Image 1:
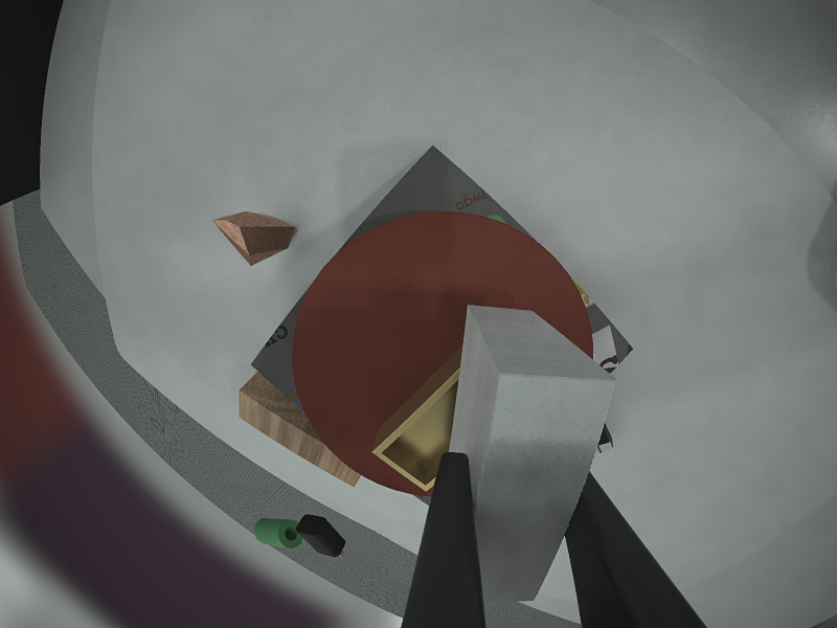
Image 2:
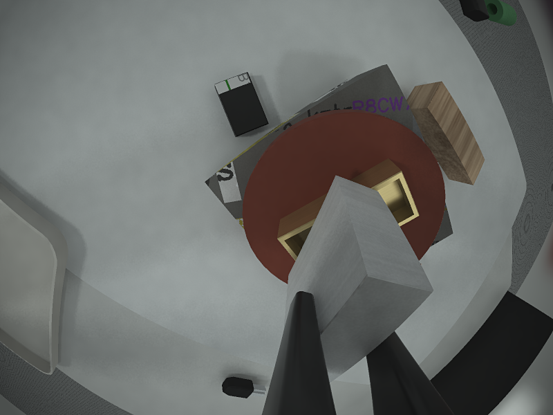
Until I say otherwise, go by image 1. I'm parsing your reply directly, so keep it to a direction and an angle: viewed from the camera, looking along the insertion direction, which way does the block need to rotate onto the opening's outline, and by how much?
clockwise 37°

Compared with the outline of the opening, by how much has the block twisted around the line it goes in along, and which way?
Anticlockwise, 37°.

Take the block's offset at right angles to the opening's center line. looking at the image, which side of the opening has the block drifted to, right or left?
right

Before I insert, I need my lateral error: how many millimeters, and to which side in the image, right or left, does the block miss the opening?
9.1 mm, right

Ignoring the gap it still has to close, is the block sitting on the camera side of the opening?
Yes

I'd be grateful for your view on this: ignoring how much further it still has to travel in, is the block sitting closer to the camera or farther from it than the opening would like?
closer

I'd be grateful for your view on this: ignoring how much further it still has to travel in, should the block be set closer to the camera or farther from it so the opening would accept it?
farther
